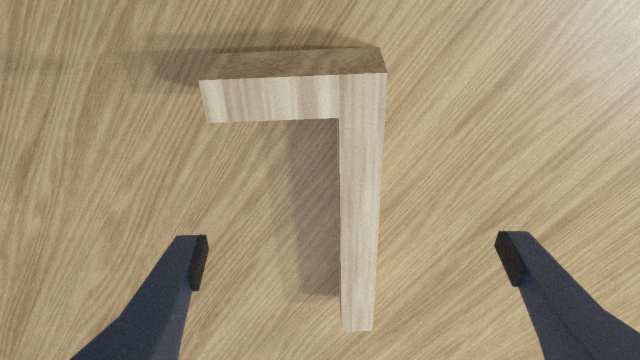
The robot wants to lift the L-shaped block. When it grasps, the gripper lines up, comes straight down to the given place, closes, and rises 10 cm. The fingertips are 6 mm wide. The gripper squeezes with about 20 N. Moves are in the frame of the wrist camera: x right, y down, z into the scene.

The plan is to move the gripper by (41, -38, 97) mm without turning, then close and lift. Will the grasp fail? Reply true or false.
true
